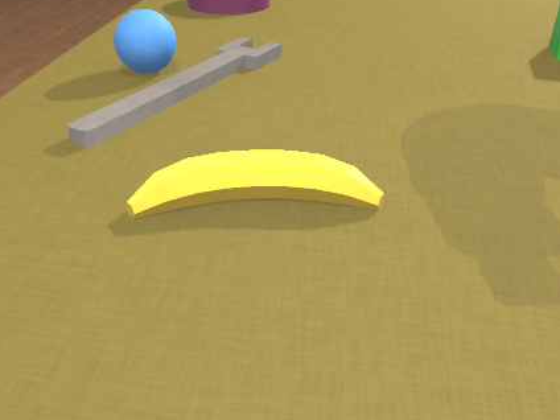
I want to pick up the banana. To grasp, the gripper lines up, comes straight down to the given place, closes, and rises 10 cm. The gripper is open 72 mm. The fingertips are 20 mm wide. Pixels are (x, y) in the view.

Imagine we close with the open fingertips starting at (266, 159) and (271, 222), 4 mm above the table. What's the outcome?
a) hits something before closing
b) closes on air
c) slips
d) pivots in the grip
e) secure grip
e
